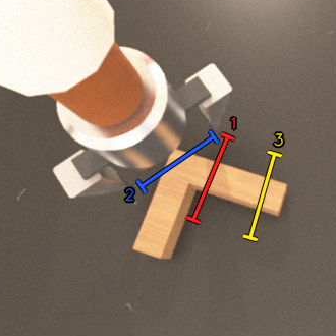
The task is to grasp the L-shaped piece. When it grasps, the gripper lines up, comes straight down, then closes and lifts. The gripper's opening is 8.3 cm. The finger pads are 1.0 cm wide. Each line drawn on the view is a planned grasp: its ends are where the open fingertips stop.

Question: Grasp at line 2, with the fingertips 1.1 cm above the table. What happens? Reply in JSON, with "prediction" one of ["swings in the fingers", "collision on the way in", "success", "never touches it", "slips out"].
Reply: {"prediction": "slips out"}
